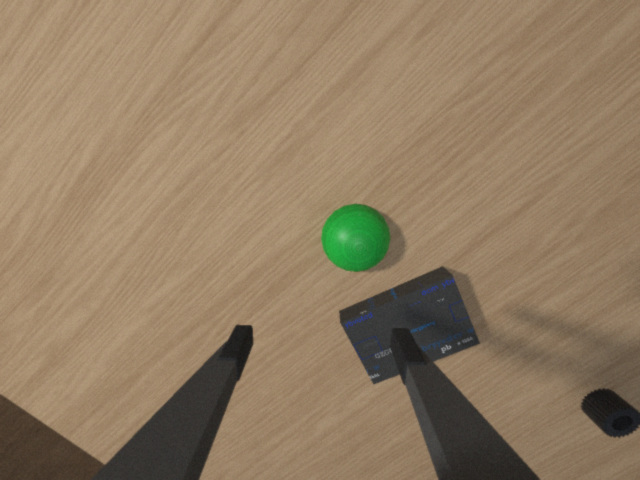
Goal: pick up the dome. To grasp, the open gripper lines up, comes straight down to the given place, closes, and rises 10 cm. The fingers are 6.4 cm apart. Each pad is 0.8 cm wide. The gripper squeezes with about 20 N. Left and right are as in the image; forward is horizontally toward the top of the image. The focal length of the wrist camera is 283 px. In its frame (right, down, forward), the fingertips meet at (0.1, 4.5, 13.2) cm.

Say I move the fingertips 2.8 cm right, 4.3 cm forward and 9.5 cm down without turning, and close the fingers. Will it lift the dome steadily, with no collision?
No.

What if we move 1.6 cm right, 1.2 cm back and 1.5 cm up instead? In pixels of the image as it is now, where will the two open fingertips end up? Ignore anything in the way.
(283, 381) and (434, 385)

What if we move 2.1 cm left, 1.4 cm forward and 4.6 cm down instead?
(235, 270) and (340, 272)

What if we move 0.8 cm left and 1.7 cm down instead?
(245, 315) and (367, 317)

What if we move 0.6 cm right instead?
(265, 335) and (403, 338)

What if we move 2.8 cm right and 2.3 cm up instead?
(310, 371) and (477, 375)

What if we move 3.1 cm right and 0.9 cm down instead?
(319, 324) and (449, 326)

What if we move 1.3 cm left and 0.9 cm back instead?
(227, 351) and (361, 354)

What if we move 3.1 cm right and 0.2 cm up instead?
(319, 338) and (459, 341)
